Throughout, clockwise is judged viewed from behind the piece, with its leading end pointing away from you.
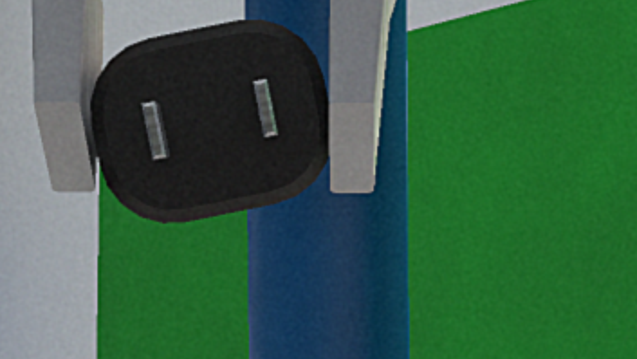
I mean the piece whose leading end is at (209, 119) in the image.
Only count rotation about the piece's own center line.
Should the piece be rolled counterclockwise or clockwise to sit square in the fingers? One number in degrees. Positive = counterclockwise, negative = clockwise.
12
